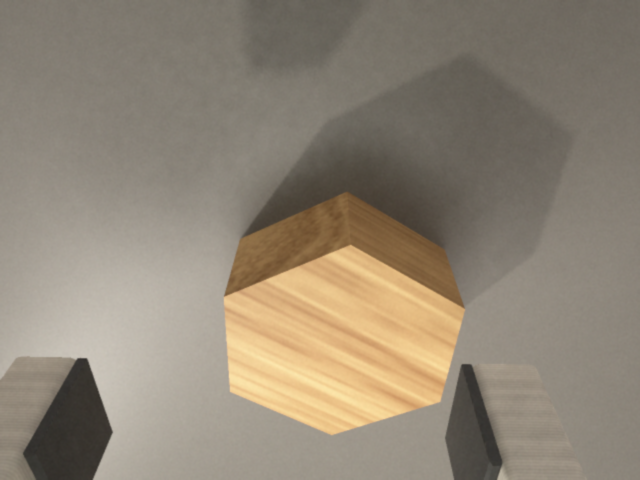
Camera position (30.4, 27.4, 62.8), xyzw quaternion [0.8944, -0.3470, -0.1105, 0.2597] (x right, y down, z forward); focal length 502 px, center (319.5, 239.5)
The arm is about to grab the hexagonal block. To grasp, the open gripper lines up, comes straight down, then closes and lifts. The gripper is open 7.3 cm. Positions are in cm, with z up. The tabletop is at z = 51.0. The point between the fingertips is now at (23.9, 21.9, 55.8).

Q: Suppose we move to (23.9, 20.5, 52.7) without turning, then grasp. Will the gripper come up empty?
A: No.

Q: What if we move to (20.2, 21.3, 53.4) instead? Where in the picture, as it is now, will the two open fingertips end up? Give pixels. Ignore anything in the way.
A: (76, 397) and (334, 401)

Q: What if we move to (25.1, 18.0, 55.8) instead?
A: (272, 459) and (590, 464)

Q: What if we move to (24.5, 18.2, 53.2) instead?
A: (261, 380) and (526, 384)

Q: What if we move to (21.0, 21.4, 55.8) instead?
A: (46, 460) and (357, 466)
